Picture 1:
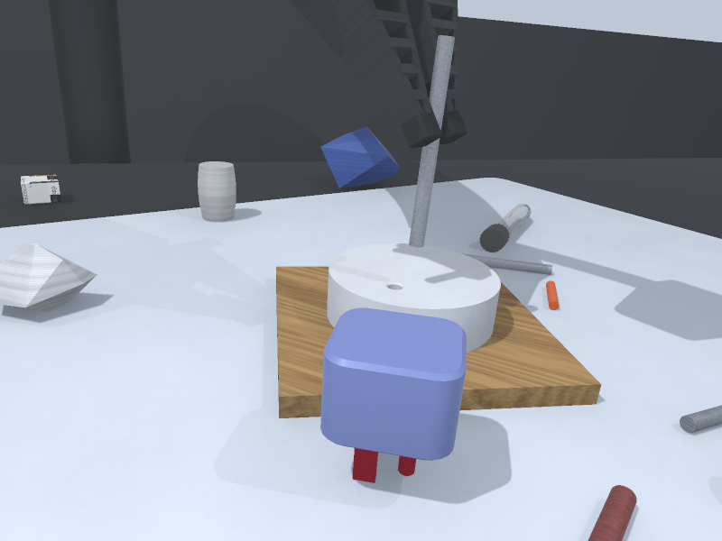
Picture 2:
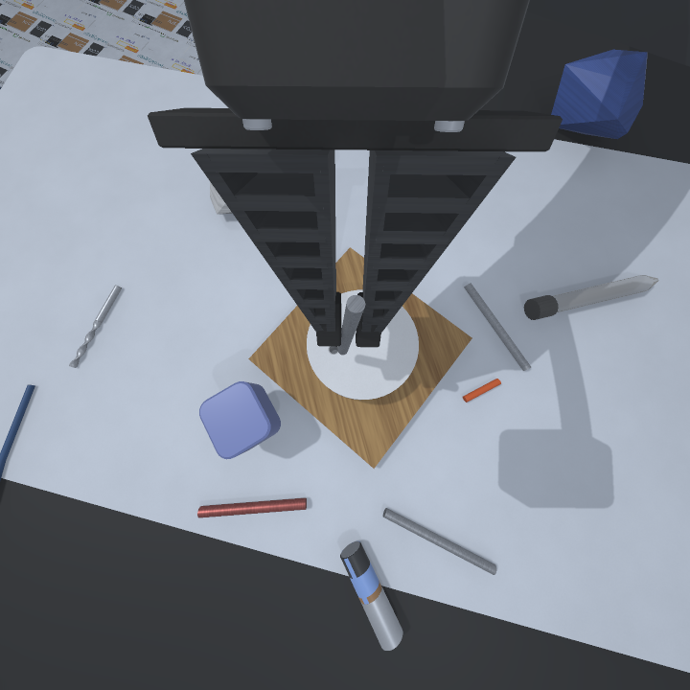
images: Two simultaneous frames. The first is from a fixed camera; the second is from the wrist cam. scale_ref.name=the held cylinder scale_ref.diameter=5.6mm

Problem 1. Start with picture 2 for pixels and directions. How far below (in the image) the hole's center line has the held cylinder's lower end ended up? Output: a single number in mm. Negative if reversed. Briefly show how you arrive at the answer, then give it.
Tip at x=342, y=350, hole at x=333, y=349
Gap along the axis ≈ 16.1 mm
Pushed straight in, it lands at x=343, y=355
Its miss has a component of 5.9 px down in the image
Scale that way ≈ 1.61 px/mm
Offset = 5.9 / 1.61 = 3.7 mm
Answer: 3.7

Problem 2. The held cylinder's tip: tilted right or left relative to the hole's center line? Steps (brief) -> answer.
Tip at x=342, y=350
50 mm back along its center line: x=350, y=324
If it were straight, that would be at x=340, y=324
The difference has a component of 9.3 px right
At about 2.7 px/mm, that's 9.3 / 2.7 = 3.4 mm
Its top leans asin(3.4 / 50) = 4° that way, so its tip points left
Answer: left

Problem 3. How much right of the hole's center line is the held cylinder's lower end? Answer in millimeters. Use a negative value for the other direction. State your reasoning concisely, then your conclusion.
Tip at x=342, y=350, hole at x=333, y=349
Gap along the axis ≈ 16.1 mm
Pushed straight in, it lands at x=343, y=355
Its miss has a component of 9.5 px right
Scale that way ≈ 1.63 px/mm
Offset = 9.5 / 1.63 = 5.8 mm
Answer: 5.8
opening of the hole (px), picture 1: x=395, y=285
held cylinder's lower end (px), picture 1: x=416, y=245
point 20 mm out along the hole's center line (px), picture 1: x=399, y=235
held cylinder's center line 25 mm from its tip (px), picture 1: x=425, y=178
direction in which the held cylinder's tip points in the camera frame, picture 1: [-0.11, 0.94, 0.32]
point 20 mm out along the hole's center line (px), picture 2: x=332, y=342
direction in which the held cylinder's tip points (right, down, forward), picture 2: [-0.06, 0.21, 0.98]
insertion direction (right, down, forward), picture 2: [0.01, 0.20, 0.98]
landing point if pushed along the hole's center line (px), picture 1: x=412, y=285
